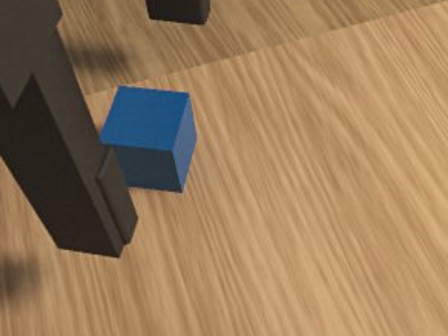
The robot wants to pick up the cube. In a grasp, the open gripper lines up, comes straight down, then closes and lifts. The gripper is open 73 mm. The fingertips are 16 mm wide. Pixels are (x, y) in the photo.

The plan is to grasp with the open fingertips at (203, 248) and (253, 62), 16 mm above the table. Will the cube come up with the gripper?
No
